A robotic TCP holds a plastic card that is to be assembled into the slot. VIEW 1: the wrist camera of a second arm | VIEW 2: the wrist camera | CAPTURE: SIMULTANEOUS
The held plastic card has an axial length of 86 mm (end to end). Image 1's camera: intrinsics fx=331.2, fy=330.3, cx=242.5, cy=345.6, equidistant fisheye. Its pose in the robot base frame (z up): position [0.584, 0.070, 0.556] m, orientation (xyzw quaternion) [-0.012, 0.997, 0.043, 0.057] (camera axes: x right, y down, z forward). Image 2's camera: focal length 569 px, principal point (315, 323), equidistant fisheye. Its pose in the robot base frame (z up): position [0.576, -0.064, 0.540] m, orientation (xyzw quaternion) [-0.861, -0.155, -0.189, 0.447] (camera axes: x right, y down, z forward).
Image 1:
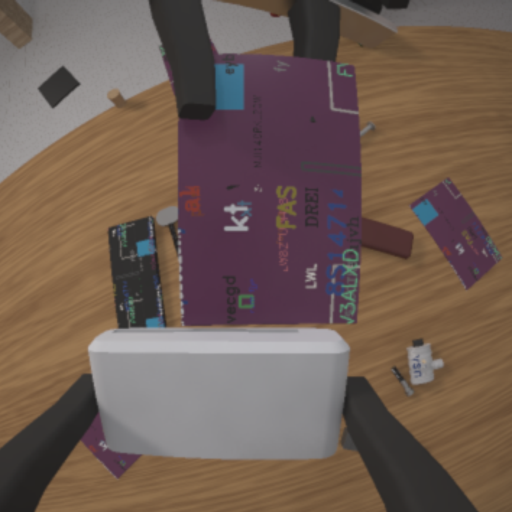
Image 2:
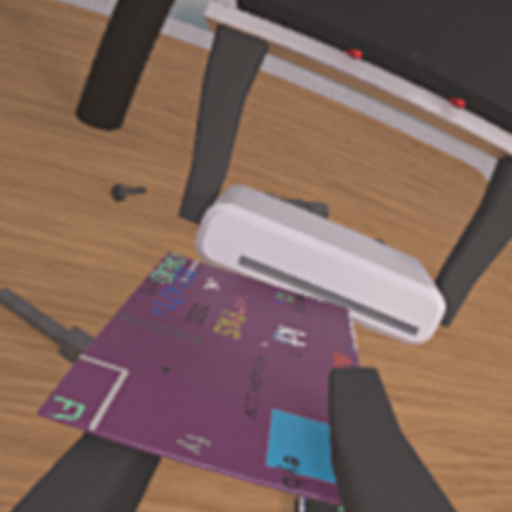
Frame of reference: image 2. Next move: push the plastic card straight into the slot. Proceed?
No. Roll the plastic card 5° clockwise, as seen from its tail end. Shift the plastic card 20.7 mm to the right and 3.3 mm away from the viewer. Then slide it straight in.
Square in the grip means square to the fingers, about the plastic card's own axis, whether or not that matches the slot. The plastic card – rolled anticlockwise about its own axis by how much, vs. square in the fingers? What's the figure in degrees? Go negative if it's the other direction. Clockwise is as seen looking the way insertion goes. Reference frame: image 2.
-19
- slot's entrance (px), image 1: (202, 330)
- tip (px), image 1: (272, 324)
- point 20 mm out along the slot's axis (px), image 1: (199, 262)
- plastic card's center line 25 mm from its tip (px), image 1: (273, 240)
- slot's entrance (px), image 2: (330, 296)
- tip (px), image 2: (258, 281)
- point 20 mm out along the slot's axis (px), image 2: (333, 323)
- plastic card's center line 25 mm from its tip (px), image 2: (249, 314)
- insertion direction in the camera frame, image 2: [-0.01, -0.38, 0.92]
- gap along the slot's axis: 1.1 mm
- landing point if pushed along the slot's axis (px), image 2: (259, 280)
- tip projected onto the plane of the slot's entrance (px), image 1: (272, 327)
